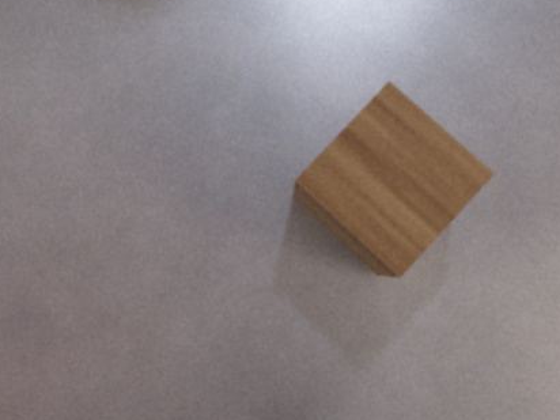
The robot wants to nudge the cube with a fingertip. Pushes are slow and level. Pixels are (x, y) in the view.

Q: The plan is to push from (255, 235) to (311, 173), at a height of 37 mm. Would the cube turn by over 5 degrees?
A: Yes.
